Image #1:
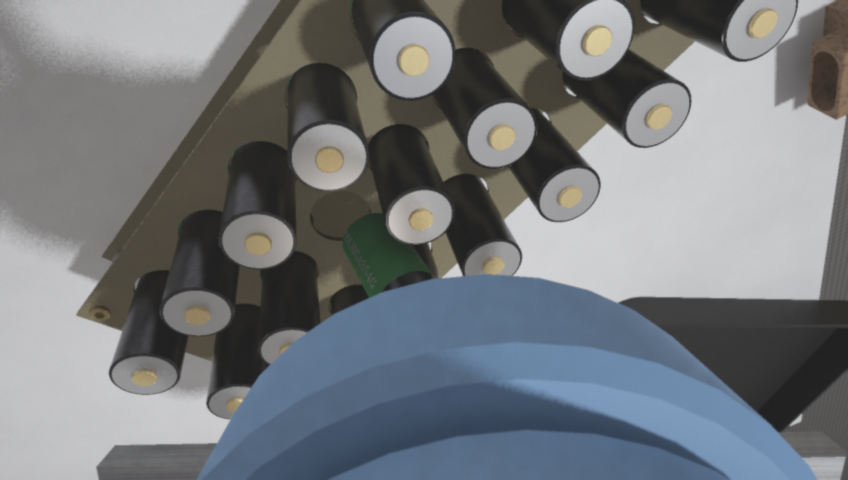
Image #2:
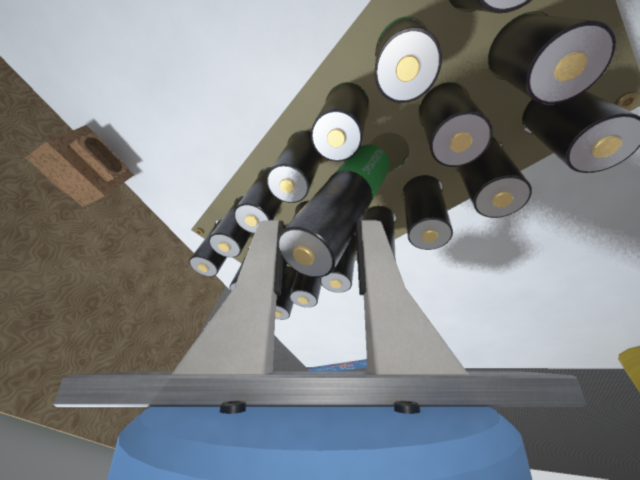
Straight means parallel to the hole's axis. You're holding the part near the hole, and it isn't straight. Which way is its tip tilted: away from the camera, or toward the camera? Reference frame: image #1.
toward

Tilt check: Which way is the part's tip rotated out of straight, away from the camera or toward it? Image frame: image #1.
The tip is rotated 3° toward the camera.

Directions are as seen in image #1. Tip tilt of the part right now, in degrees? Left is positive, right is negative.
+14°

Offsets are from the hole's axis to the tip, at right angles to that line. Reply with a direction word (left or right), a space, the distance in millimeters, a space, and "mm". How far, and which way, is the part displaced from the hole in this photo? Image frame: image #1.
right 8.0 mm

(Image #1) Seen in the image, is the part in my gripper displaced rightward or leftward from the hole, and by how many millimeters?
Rightward, 8.0 mm
